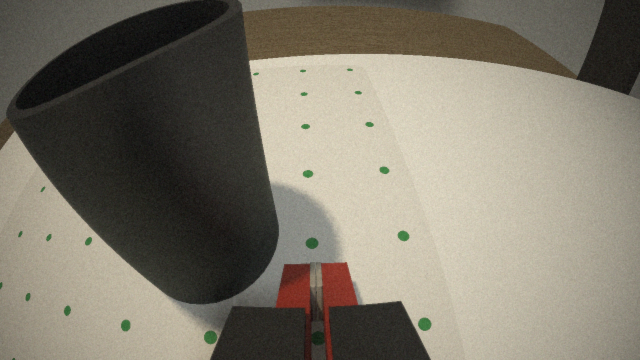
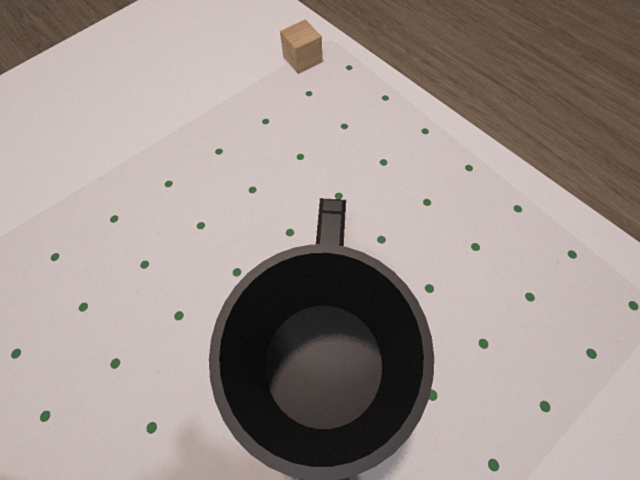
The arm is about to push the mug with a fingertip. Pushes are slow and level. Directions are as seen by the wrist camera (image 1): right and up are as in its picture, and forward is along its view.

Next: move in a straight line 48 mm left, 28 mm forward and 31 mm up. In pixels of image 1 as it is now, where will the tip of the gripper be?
(221, 198)

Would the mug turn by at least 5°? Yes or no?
Yes

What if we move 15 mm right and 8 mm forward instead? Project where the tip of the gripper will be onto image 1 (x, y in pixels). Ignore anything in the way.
(351, 272)

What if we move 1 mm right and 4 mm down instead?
(318, 287)
